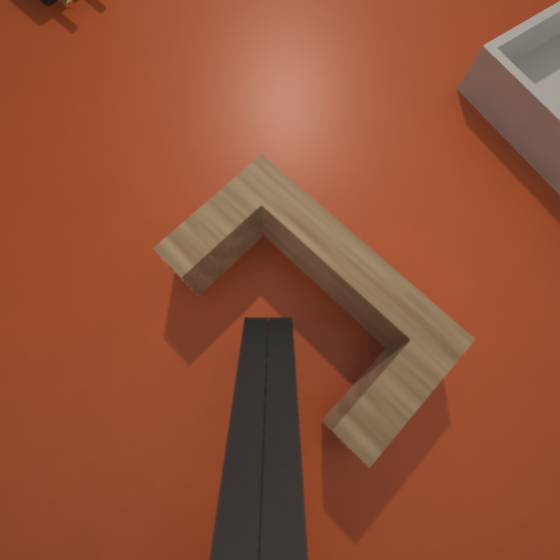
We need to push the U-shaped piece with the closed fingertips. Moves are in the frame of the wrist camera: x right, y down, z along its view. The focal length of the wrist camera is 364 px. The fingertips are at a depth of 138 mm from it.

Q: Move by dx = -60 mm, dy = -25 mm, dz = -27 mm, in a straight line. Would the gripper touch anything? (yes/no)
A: no

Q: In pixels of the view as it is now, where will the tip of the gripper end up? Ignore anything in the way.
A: (70, 272)

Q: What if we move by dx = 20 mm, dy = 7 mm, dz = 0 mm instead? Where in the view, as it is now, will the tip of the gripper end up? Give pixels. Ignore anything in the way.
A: (322, 359)
